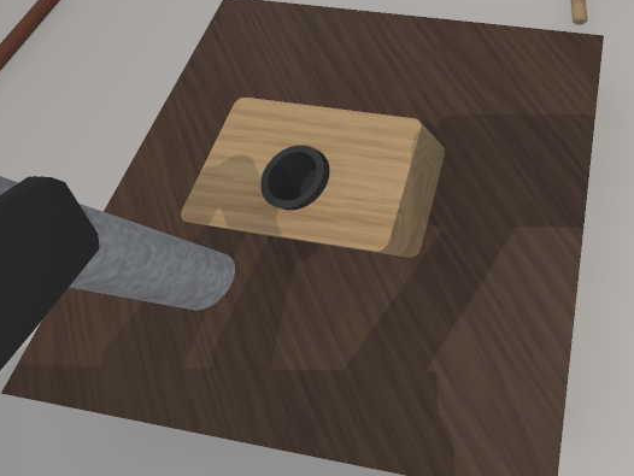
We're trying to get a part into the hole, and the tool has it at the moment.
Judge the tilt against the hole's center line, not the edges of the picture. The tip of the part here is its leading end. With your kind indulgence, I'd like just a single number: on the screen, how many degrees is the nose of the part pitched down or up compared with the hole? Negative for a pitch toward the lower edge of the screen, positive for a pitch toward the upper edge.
-8°

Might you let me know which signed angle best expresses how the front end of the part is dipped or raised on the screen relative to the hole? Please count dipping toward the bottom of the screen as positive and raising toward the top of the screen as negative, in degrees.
+8°

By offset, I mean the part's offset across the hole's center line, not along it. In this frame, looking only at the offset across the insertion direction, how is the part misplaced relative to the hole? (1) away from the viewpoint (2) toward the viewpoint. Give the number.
2

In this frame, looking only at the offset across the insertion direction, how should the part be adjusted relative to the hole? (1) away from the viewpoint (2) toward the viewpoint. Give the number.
1

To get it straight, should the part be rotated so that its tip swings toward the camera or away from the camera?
Away from the camera
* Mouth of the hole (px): (292, 175)
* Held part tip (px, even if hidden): (211, 281)
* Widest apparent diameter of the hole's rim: 55 px
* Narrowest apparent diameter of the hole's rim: 41 px
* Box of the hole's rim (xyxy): [267, 151, 316, 200]
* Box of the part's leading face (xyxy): [189, 259, 233, 305]
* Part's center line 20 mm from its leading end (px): (131, 260)
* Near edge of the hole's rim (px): (314, 180)
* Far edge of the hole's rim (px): (270, 171)
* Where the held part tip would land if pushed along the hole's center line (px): (272, 282)
